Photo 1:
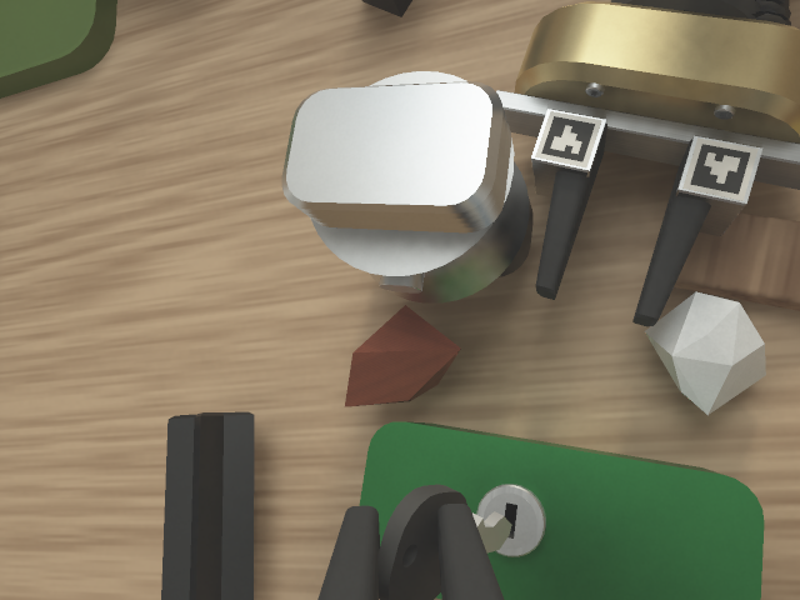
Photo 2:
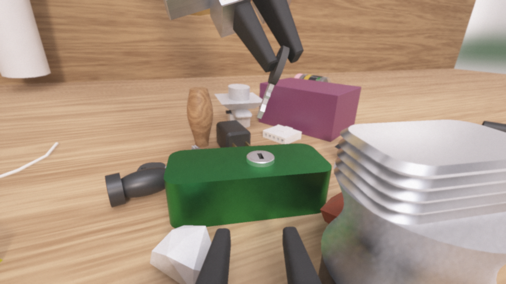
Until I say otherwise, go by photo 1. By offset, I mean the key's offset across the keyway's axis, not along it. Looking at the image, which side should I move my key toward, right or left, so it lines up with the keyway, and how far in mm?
Left, 3 mm
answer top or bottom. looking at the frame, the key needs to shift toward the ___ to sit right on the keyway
bottom
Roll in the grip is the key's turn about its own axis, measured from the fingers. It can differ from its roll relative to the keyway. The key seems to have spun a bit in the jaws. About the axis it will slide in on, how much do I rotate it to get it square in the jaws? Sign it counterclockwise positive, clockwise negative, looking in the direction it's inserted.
21°
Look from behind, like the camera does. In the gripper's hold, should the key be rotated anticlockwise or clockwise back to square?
It should be rotated anticlockwise by 21 degrees.
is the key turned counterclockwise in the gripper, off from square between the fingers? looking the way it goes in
no
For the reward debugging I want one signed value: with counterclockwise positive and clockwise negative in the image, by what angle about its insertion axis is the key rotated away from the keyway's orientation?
-9°
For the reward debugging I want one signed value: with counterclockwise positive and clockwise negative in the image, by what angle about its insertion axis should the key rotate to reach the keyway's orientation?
9°
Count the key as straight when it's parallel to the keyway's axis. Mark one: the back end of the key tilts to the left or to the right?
left
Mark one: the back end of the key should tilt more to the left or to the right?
right
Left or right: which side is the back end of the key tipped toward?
Left
